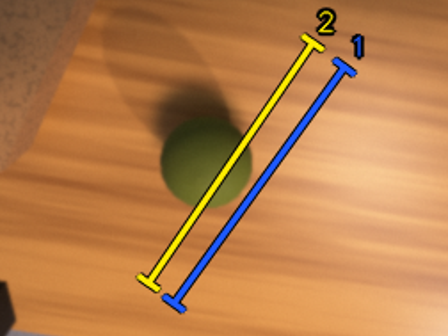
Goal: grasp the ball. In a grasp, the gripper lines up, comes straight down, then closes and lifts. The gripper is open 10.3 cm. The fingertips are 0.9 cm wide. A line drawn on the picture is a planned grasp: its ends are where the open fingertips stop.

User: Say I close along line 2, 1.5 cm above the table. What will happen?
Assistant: It's held firmly, and lifts cleanly.
